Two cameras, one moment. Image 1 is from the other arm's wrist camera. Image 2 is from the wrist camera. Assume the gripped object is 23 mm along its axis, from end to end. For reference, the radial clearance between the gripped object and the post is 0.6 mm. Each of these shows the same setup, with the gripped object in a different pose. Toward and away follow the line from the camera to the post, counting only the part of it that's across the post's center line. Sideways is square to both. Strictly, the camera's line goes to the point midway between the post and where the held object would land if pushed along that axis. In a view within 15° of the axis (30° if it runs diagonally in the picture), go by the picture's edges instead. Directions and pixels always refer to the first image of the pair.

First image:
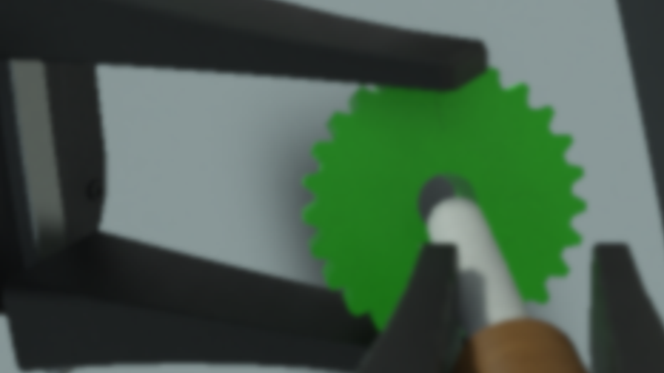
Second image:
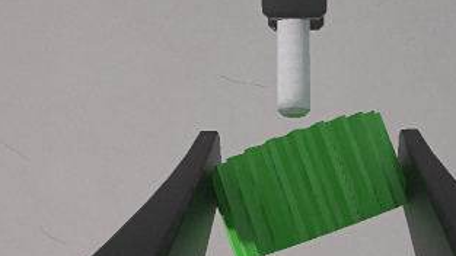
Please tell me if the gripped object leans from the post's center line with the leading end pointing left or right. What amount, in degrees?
Right, 6.8 deg

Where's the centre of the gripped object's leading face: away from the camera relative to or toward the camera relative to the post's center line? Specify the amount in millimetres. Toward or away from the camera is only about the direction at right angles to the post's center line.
0 mm

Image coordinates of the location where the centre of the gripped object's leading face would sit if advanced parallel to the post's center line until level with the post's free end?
(454, 221)

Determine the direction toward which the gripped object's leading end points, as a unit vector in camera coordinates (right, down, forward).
[0.18, 0.01, -0.98]

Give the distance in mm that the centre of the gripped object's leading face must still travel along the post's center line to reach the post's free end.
8 mm

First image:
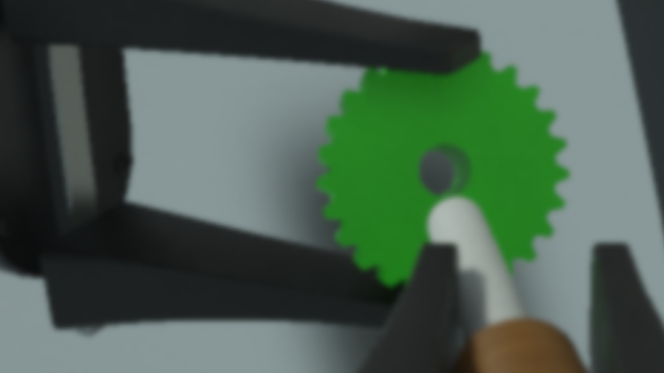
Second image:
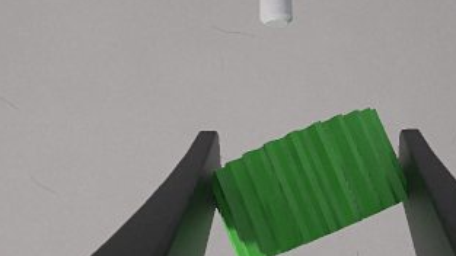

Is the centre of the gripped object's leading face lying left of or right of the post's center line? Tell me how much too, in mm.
Right, 2 mm

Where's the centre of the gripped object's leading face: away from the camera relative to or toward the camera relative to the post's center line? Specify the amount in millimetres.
Away, 4 mm

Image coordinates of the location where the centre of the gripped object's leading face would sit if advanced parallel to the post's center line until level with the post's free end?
(473, 238)

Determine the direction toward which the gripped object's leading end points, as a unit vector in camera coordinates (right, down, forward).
[0.16, -0.02, -0.99]

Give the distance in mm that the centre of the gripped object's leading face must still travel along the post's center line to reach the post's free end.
32 mm

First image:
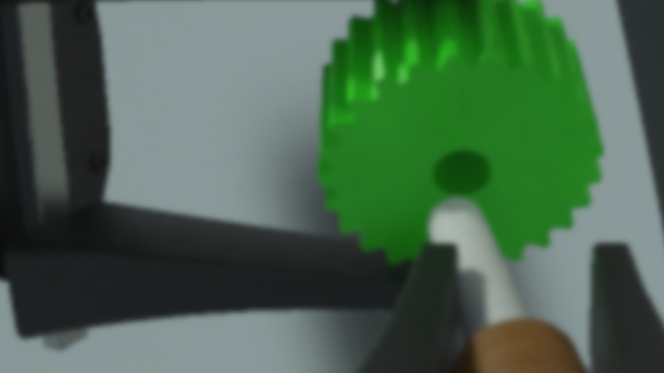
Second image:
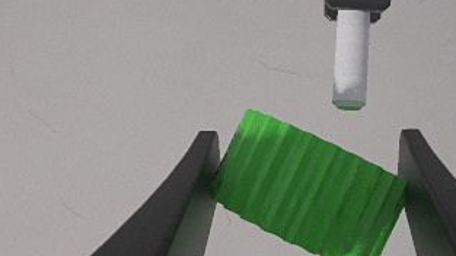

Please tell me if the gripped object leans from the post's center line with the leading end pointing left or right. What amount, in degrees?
Left, 10.9 deg

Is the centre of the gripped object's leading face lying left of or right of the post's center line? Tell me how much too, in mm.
Right, 4 mm

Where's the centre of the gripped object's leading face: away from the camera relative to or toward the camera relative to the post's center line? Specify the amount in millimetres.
Toward, 3 mm

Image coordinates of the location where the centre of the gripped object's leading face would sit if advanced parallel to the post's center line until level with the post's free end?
(472, 195)

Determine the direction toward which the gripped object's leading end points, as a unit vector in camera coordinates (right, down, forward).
[0.10, 0.66, -0.74]

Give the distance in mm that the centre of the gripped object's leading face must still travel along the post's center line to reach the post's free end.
10 mm

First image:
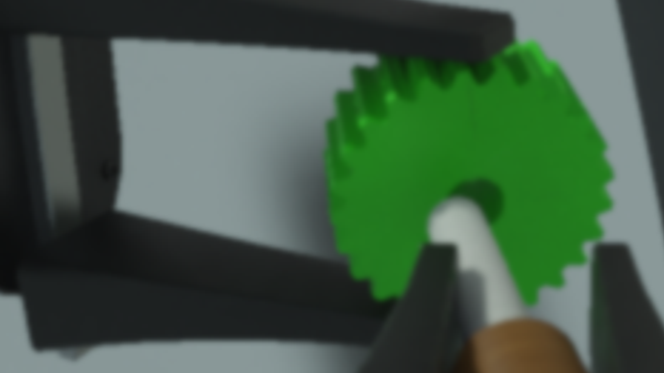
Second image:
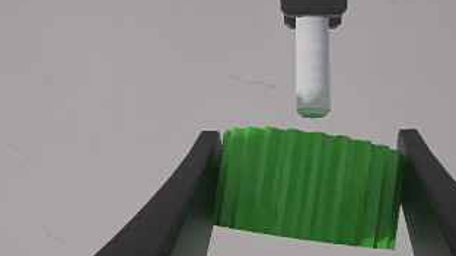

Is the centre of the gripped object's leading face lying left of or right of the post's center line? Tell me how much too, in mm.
Right, 4 mm

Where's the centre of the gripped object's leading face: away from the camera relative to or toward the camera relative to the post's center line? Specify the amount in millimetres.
Away, 2 mm

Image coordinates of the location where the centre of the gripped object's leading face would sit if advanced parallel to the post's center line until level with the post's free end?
(482, 220)

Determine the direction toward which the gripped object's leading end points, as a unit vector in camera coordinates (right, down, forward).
[0.18, 0.47, -0.86]

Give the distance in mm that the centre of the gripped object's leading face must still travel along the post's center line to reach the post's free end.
7 mm
